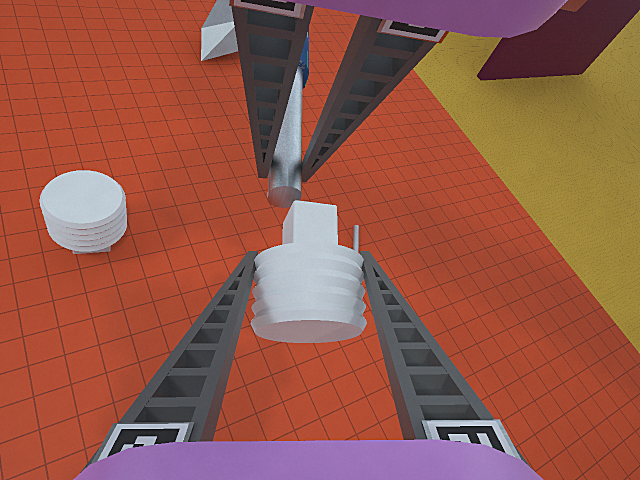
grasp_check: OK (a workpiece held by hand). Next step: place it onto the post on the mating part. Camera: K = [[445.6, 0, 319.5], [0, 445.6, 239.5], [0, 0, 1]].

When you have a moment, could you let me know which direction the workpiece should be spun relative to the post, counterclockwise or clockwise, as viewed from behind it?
Counterclockwise
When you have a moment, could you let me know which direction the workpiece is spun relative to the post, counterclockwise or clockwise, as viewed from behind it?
Clockwise
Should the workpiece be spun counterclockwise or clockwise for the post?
Counterclockwise
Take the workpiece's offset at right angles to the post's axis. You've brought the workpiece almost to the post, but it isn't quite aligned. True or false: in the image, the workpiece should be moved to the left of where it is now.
True
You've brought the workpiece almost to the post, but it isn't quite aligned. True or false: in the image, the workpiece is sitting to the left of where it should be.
False
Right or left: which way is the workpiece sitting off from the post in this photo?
right
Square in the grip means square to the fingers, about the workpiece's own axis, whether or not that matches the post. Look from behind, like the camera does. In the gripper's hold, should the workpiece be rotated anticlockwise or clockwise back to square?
It should be rotated anticlockwise by 15 degrees.
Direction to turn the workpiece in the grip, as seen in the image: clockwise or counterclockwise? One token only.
counterclockwise
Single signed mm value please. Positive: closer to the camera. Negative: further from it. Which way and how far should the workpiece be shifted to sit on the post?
7
